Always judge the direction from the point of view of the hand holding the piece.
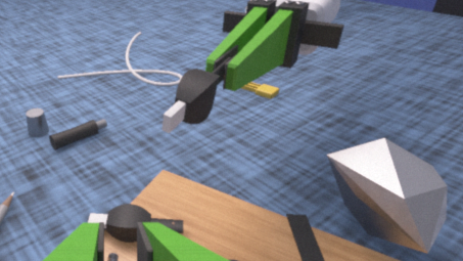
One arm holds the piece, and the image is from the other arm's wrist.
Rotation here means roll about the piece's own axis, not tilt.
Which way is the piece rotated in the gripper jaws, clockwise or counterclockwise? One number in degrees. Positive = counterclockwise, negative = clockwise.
7.5
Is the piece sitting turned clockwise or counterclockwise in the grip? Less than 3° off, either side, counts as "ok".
counterclockwise
